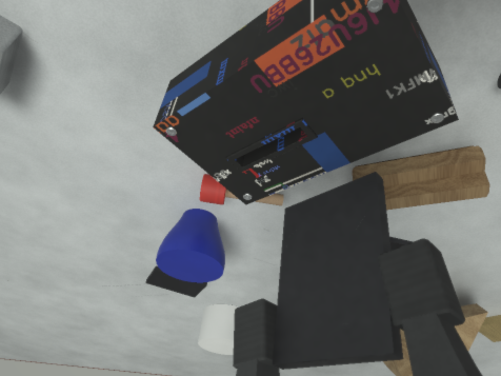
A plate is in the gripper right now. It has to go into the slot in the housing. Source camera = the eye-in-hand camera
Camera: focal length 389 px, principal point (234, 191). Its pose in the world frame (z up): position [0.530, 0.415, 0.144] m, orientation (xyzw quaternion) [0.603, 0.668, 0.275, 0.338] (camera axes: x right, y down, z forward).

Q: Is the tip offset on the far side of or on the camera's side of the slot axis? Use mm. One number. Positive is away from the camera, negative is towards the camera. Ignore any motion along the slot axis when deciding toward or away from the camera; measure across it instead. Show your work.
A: Tip at (330, 194), slot at (269, 148)
Gap along the axis ≈ 38.6 mm
Pushed straight in, it lands at (326, 108)
Its miss has a component of 40.5 px towards the camera
Scale that way ≈ 2.0 px/mm
Offset = 40.5 / 2.0 = 20.2 mm
Answer: -20.2
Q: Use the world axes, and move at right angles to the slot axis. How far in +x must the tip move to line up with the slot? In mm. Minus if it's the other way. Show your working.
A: Move right ≈ -20.7 mm, along [-0.14, 0.99, 0.00]
Move away from the camera ≈ 20.2 mm, along [0.99, 0.14, 0.00]
x: -20.7 × -0.14 + 20.2 × 0.99 = 22.9 mm
Answer: +22.9
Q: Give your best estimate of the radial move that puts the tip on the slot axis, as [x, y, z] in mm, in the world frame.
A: [22.9, -17.7, 0.0]
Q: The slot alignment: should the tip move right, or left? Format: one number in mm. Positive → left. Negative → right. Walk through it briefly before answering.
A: Tip at (330, 194), slot at (269, 148)
Gap along the axis ≈ 38.6 mm
Pushed straight in, it lands at (326, 108)
Its miss has a component of 55.8 px right
Scale that way ≈ 2.69 px/mm
Offset = 55.8 / 2.69 = 20.7 mm
Answer: +20.7
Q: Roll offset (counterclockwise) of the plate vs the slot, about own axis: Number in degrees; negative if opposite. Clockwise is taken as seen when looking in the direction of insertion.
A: +4
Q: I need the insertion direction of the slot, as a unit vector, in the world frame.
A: [0.00, 0.00, -1.00]
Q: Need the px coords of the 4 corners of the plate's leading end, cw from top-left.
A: (284, 207), (375, 170), (383, 178), (292, 213)
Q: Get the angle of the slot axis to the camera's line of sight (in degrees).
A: 45 deg
